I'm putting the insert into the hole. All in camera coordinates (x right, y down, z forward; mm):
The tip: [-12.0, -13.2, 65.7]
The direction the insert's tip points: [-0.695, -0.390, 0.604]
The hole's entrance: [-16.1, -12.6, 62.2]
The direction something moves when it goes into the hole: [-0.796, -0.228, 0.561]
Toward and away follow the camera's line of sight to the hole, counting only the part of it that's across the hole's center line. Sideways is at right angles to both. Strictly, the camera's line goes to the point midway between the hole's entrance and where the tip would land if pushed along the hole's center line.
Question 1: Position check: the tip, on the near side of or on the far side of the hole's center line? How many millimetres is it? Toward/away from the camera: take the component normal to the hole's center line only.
far side, 5.4 mm

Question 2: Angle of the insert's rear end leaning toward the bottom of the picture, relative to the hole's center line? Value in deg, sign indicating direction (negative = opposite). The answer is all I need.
10

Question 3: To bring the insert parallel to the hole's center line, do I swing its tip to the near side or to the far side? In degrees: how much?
near side, 6°

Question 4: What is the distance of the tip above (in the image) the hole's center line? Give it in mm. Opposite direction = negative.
0.7
